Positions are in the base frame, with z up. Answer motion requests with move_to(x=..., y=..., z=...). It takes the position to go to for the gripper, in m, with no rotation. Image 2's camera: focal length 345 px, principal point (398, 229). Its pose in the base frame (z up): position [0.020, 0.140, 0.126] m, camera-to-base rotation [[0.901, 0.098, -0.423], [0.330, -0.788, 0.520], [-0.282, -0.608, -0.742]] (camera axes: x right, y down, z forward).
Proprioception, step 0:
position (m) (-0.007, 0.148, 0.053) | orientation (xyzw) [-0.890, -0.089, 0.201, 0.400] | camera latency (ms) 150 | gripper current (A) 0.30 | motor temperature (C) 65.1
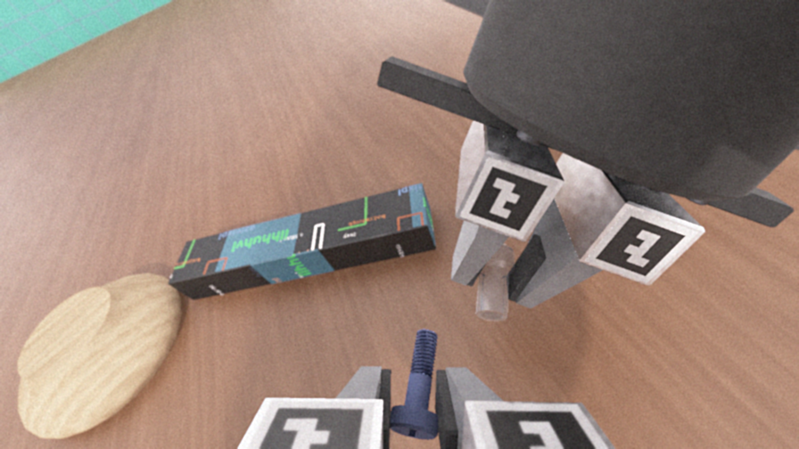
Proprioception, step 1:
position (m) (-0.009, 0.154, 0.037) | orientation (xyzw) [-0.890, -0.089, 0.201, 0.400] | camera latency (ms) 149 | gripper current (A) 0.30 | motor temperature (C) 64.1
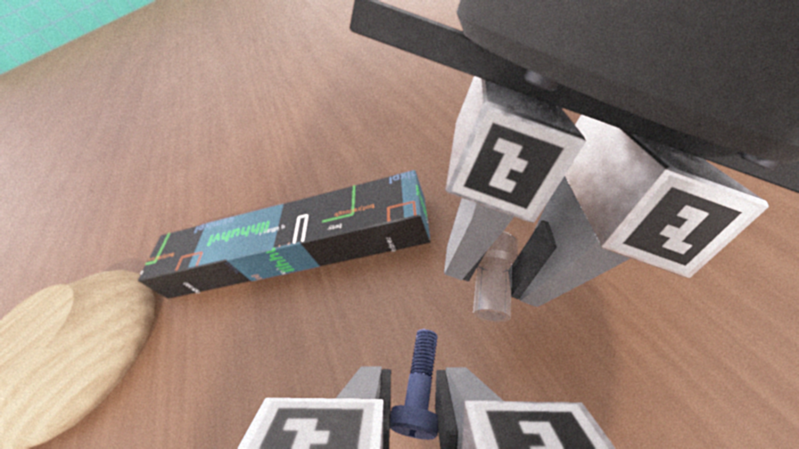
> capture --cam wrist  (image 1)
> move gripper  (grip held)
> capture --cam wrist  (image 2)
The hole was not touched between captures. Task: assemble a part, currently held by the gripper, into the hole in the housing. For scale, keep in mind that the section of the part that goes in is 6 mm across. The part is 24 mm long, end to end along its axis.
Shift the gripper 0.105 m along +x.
move_to(x=0.096, y=0.154, z=0.037)
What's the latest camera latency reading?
149 ms
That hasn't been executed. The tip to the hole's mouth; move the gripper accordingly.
move_to(x=0.007, y=0.162, z=0.039)
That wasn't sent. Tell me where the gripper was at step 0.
(-0.007, 0.148, 0.053)
